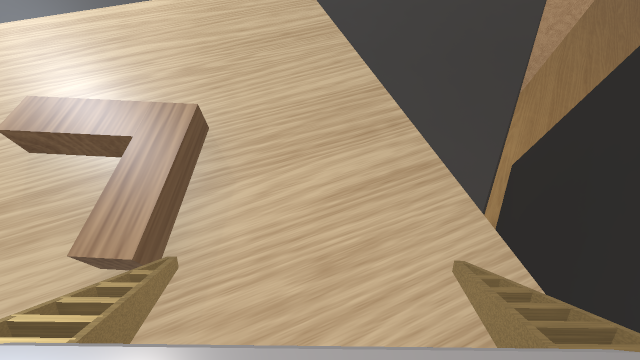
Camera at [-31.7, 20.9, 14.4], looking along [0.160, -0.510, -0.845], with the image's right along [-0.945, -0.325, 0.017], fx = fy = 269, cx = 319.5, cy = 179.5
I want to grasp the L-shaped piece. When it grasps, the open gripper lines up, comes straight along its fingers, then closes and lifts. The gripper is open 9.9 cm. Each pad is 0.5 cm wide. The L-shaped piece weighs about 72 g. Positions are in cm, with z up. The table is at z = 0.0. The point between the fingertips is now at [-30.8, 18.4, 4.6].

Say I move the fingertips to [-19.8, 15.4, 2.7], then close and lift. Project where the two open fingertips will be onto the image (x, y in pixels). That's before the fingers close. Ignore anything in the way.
[49, 152] and [233, 155]

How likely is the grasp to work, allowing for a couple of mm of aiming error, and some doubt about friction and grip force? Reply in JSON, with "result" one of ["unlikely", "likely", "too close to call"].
{"result": "unlikely"}

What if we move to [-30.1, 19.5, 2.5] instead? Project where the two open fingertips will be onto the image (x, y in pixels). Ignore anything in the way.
[167, 296] and [409, 299]

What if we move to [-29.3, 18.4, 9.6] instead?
[13, 172] and [483, 180]
